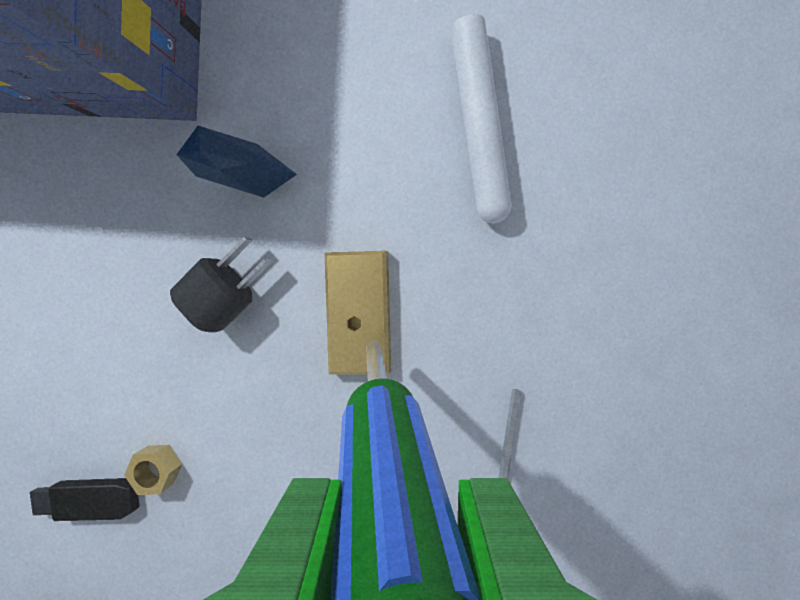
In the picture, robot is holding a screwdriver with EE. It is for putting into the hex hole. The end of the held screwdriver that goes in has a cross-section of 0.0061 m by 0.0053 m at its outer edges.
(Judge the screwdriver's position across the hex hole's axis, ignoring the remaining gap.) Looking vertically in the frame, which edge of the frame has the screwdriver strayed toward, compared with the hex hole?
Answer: The bottom edge
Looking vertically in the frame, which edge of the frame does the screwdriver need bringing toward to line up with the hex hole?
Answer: The top edge
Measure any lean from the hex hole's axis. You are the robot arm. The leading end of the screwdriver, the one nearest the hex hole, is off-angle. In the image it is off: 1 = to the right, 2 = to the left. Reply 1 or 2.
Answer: 2
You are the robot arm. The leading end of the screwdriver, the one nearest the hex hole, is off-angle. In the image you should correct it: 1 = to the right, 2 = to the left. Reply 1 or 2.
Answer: 1
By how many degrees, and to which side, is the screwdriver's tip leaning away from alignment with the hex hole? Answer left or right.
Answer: 12 degrees, left
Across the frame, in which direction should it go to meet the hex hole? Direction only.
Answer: left
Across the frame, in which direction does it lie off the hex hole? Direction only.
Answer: right
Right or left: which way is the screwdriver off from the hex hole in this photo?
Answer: It's off to the right.
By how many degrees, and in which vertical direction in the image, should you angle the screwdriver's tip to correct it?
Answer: 9° down
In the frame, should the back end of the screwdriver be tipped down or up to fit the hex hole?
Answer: up
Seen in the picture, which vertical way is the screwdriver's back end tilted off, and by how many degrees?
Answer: Down, 9°
